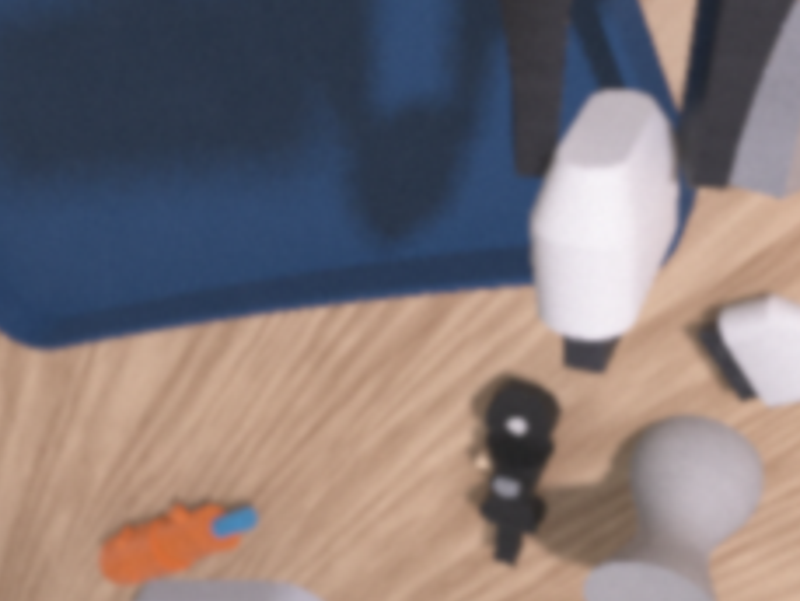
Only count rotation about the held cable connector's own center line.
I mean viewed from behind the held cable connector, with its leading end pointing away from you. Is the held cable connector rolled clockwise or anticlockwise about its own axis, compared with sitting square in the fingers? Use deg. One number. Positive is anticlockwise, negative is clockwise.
-21

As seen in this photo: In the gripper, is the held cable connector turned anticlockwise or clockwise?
Clockwise

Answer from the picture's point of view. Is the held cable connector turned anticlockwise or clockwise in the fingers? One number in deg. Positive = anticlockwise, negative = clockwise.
-21
